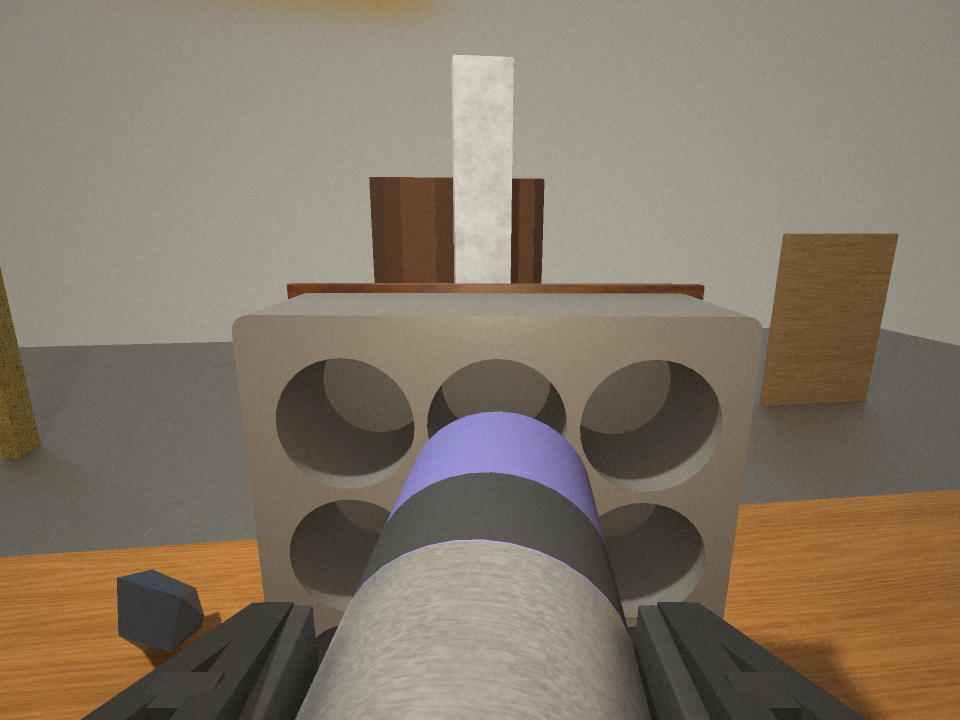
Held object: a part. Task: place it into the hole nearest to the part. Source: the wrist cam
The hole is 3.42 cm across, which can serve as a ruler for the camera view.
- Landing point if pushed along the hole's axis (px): (496, 426)

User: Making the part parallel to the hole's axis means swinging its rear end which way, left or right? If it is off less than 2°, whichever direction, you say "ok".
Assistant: Right

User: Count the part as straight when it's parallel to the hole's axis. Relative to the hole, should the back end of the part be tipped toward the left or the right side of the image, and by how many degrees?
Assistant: Toward the right side, 3 degrees
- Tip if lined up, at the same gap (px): (498, 496)
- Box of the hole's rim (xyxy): [427, 359, 566, 489]
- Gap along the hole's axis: 34 mm
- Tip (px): (498, 496)
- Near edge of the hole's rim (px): (495, 359)
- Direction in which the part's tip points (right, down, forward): [0.08, -0.25, 0.97]
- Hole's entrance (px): (496, 426)
